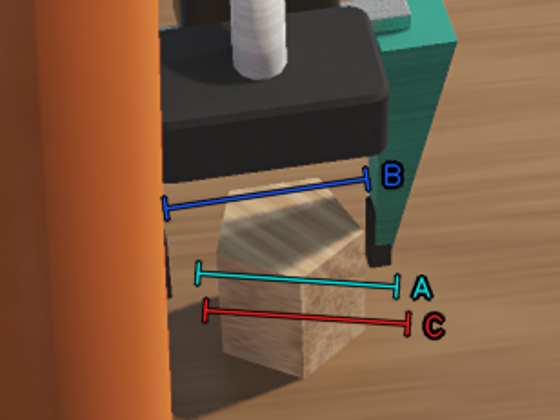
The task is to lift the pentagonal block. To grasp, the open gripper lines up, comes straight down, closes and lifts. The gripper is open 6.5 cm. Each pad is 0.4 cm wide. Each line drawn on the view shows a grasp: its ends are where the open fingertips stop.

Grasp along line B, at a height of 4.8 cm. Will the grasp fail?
Yes
